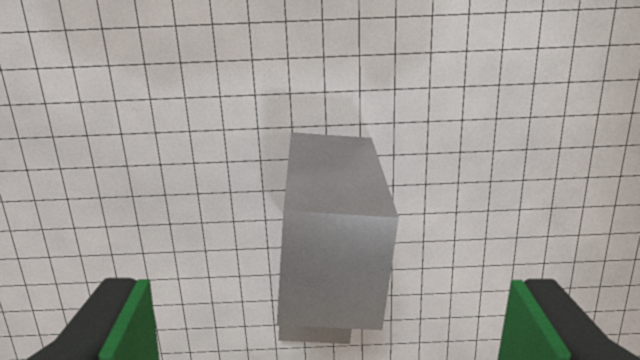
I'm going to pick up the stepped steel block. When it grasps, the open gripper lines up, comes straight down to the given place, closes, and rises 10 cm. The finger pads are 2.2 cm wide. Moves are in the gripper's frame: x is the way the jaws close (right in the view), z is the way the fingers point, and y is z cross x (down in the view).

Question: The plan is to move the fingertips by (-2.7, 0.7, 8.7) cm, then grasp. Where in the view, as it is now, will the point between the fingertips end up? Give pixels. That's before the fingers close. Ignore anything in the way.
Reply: (243, 185)

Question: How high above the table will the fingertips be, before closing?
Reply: 3.9 cm

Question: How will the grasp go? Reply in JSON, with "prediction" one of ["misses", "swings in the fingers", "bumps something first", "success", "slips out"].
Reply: {"prediction": "bumps something first"}

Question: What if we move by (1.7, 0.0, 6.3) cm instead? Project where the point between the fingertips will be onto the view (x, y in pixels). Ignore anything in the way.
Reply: (378, 197)

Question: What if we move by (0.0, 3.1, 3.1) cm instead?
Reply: (323, 347)

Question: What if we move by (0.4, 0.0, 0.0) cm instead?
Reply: (352, 325)

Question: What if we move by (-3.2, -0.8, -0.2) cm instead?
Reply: (165, 296)

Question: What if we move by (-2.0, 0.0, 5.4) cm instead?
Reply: (255, 209)

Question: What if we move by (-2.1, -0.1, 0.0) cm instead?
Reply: (225, 318)
